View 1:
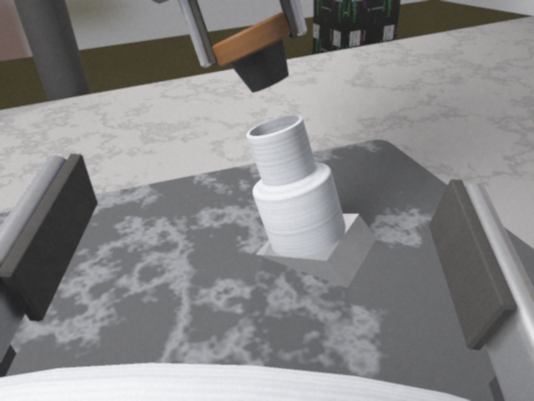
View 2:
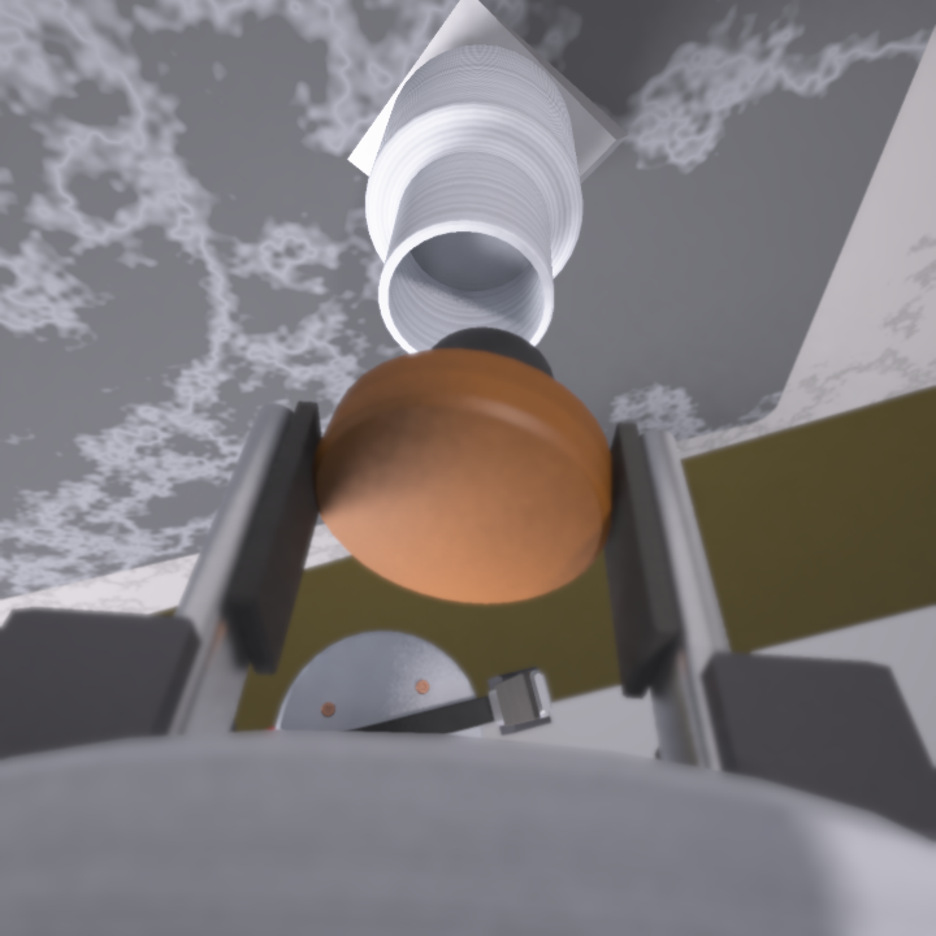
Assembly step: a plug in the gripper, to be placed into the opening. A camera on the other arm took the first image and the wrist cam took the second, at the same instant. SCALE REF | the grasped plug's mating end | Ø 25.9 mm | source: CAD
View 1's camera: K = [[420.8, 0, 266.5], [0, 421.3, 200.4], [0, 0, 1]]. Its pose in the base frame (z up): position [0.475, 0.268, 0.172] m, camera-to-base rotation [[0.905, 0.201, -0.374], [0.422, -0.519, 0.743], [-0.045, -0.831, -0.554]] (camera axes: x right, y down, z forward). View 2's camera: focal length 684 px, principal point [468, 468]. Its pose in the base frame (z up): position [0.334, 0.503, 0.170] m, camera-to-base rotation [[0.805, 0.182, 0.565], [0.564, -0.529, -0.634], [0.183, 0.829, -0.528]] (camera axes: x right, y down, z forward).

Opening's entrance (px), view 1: [274, 125]
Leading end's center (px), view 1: [270, 83]
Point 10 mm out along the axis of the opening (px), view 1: [268, 106]
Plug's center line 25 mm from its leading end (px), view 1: [247, 32]
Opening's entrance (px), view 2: [465, 305]
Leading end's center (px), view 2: [487, 384]
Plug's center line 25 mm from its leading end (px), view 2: [457, 510]
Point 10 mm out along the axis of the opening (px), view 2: [462, 340]
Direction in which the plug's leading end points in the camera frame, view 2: [0.16, -0.69, 0.70]
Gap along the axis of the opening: 20 mm
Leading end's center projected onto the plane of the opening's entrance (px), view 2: [490, 307]
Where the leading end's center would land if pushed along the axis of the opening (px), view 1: [282, 123]
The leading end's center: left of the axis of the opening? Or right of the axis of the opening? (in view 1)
Right
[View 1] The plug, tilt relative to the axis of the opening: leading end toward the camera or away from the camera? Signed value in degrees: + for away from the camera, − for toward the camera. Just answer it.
-1.1
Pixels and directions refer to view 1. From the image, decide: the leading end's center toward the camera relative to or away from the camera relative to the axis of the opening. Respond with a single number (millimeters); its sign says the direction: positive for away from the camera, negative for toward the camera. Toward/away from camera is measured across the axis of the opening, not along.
0
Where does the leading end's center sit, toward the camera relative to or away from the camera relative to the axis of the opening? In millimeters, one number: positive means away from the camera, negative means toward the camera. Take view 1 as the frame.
0
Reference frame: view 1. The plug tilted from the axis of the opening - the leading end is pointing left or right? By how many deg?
Right, 6.9°
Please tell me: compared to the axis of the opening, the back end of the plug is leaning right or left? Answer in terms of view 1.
Left
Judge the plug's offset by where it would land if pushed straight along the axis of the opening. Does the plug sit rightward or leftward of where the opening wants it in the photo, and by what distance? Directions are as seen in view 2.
Rightward, 4 mm
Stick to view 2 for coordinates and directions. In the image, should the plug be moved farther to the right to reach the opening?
No
